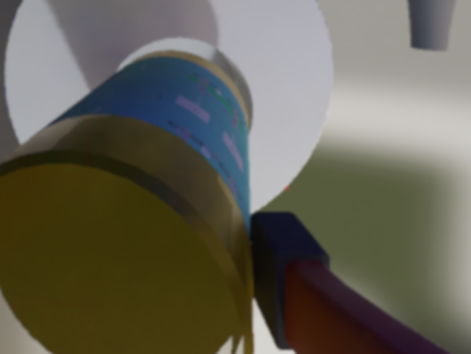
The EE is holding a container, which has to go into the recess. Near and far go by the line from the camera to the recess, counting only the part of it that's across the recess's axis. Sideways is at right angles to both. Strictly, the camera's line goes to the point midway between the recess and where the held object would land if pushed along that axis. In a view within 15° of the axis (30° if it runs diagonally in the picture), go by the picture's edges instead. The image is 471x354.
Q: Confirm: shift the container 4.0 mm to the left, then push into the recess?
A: No. That move goes the wrong way. Swing the container's rear end 13° to the right and 6° away from the viewer, pivoting on its leading end. Move the container 4.0 mm to the right. Then push it straight in.
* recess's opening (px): [178, 112]
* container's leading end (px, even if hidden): [172, 121]
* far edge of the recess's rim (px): [205, 180]
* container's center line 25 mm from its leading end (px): [164, 139]
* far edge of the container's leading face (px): [197, 186]
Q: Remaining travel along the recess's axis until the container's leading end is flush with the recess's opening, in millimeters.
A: Can't tell exactly at this size: roughly 0 to 21 mm. A closer look would settle it.
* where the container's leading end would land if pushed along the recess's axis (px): [169, 112]
